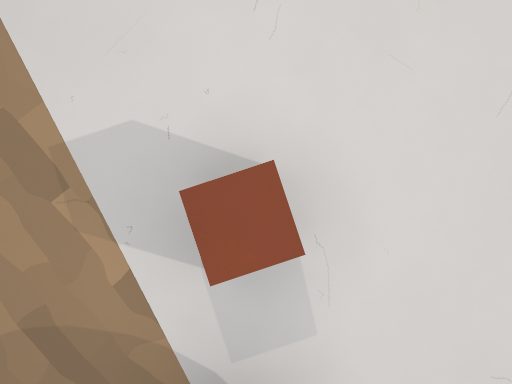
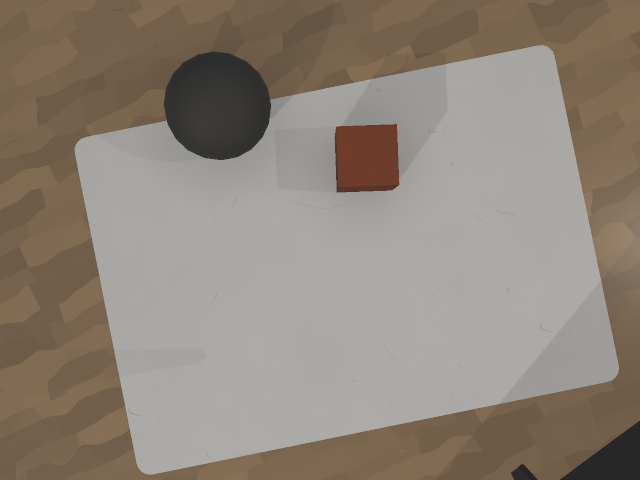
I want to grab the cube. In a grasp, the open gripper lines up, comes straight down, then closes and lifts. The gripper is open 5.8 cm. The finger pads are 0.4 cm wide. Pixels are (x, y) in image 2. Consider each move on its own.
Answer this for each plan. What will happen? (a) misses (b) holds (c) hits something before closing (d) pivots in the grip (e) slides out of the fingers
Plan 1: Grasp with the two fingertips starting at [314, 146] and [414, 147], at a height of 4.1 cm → a
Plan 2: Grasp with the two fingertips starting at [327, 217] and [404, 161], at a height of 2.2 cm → e
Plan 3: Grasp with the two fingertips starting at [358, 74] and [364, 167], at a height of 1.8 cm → c
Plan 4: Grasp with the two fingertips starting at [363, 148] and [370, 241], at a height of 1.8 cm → c
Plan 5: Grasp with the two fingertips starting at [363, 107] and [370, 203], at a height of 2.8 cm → b
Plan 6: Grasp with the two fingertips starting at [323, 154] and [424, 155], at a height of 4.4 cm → a
